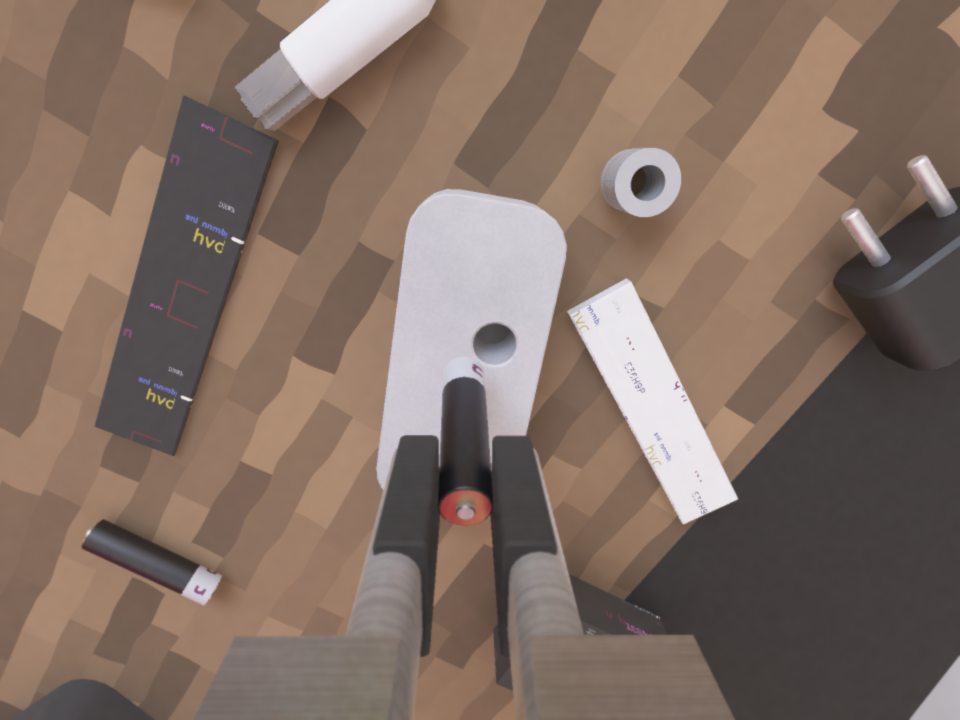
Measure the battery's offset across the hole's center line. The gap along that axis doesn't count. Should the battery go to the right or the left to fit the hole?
It should go to the right.
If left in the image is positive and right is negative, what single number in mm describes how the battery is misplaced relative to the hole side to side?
+9 mm
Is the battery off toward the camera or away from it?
away
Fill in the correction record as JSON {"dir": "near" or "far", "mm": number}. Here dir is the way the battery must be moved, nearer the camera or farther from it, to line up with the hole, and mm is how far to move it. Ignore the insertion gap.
{"dir": "near", "mm": 4}
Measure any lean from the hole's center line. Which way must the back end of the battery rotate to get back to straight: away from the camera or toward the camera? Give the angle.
Toward the camera, 13°
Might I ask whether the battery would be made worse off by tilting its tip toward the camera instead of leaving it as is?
Yes
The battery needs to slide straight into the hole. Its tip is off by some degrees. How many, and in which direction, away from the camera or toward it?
13 degrees, toward the camera.
